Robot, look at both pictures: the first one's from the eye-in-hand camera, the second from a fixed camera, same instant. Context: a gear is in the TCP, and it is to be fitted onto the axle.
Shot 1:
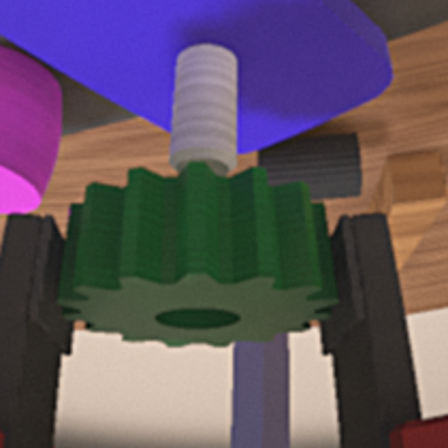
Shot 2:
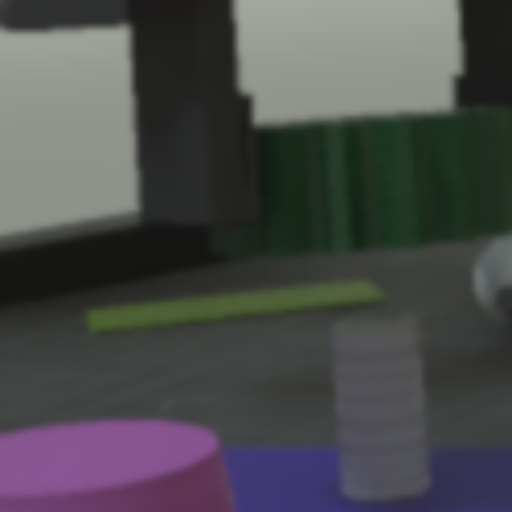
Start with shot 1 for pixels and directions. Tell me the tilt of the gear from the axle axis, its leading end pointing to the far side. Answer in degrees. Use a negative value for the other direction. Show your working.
Leading end at [197, 226]
10 mm back along its center line: [197, 283]
If it were straight, that would be at [194, 285]
The difference has a component of 1.2 px to the near side
At about 1.6 px/mm, that's 1.2 / 1.6 = 0.7 mm
Its rear end leans asin(0.7 / 10) = 4° that way, so its leading end points to the far side
Final answer: 4

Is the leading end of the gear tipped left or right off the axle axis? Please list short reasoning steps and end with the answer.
Leading end at [197, 226]
10 mm back along its center line: [197, 283]
If it were straight, that would be at [194, 285]
The difference has a component of 2.8 px right
At about 6.68 px/mm, that's 2.8 / 6.68 = 0.4 mm
Its rear end leans asin(0.4 / 10) = 2° that way, so its leading end points left
Final answer: Left

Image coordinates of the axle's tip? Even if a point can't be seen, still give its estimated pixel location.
[202, 169]

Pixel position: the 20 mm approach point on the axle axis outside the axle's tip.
[197, 284]

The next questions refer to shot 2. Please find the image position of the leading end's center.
[369, 240]

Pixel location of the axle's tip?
[374, 316]

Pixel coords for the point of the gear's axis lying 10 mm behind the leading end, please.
[364, 163]

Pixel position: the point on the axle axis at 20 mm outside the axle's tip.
[363, 162]

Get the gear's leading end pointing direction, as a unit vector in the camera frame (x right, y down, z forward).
[0.07, 0.99, -0.08]

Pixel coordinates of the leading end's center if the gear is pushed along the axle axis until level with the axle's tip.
[374, 317]

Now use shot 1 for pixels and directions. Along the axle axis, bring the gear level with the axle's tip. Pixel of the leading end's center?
[200, 171]

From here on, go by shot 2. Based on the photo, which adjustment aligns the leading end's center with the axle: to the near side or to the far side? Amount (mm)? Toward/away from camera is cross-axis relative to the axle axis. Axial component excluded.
1.0 mm to the far side

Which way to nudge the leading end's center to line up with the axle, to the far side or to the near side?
Far side
